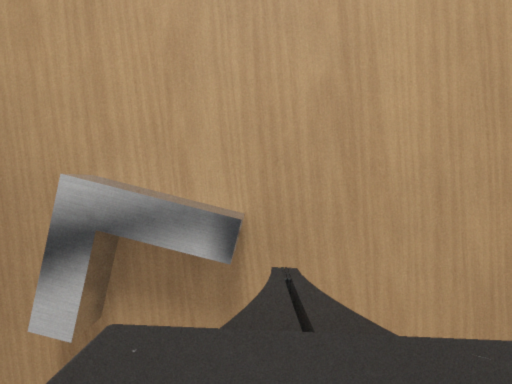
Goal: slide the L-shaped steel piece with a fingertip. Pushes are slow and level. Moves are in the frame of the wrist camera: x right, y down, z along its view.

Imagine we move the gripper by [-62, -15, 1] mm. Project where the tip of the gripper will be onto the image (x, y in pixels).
[190, 253]

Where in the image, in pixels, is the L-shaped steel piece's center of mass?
[125, 238]

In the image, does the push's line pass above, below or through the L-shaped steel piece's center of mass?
Through it

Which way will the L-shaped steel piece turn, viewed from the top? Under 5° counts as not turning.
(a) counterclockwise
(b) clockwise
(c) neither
c
